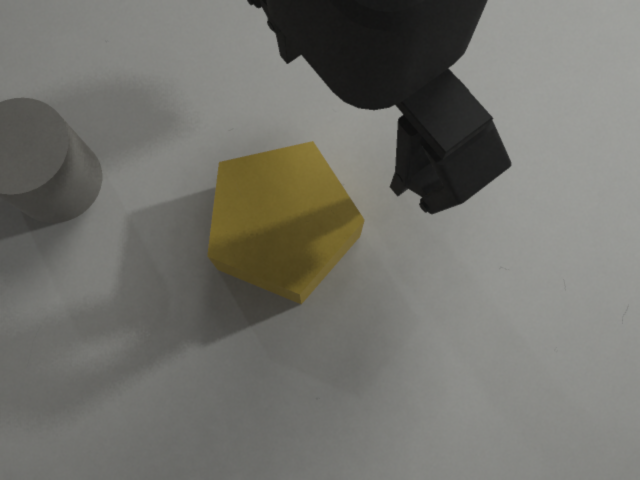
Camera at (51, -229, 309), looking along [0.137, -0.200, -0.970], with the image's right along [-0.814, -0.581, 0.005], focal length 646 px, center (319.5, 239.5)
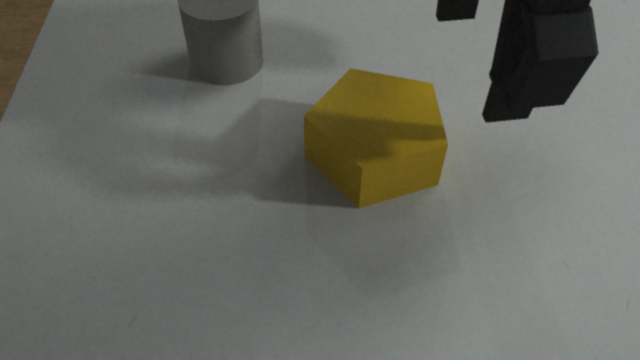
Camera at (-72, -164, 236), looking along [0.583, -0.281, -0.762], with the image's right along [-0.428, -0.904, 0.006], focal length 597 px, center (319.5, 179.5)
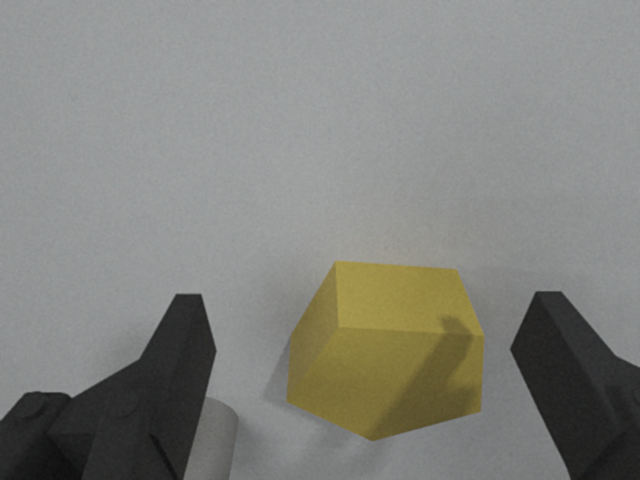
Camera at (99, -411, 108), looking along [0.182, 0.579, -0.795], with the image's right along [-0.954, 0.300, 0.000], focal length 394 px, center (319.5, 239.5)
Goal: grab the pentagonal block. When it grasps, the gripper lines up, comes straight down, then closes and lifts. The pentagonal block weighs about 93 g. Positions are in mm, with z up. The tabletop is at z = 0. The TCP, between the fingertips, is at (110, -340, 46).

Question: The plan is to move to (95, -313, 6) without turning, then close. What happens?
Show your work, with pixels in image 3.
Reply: Open fingertips: (311, 276) and (521, 275)
Their height above the table: 6 mm
Way in: clear.
The fingers overlap it by 24 mm from their tips.
Width at the pads: 49 mm
Once gripped, the pads press on it about 20° from head-on.
Weight: about 93 g
Center of mass: (385, 352), 28 mm horizontally from the middle of where it's gripped
The pads can hold that.
Answer: It's held firmly, and lifts cleanly.
